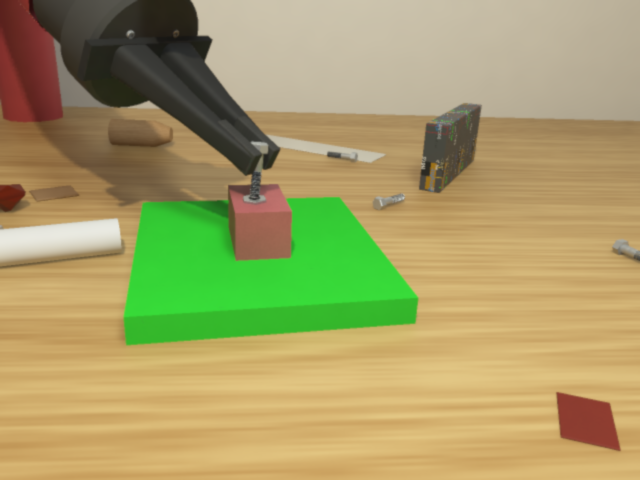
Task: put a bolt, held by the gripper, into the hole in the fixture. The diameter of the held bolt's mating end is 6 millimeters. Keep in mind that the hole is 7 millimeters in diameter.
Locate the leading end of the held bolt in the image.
[254, 197]

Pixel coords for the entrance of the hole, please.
[254, 197]

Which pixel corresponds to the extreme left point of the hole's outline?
[248, 197]

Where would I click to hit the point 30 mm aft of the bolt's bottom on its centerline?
[259, 144]

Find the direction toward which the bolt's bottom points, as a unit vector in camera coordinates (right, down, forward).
[-0.11, 0.96, 0.27]

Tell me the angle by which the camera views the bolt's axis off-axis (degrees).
78°

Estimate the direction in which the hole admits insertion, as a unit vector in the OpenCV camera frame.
[-0.04, 0.92, 0.38]

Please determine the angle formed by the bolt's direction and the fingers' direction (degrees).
61°

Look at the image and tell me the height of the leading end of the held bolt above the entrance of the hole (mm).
0.5 mm

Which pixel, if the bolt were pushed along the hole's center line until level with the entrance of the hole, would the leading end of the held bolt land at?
[254, 197]

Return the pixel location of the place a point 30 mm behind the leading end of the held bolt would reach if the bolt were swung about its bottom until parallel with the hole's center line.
[254, 145]

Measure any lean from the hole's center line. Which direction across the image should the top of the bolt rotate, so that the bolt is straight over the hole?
Left

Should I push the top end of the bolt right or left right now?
Left

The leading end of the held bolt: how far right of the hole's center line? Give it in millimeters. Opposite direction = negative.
0.0

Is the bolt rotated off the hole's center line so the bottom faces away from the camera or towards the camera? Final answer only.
towards

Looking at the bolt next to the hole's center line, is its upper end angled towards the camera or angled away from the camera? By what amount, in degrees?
away, 6°

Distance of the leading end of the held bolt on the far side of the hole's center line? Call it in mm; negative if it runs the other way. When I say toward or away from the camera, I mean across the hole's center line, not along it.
0.0
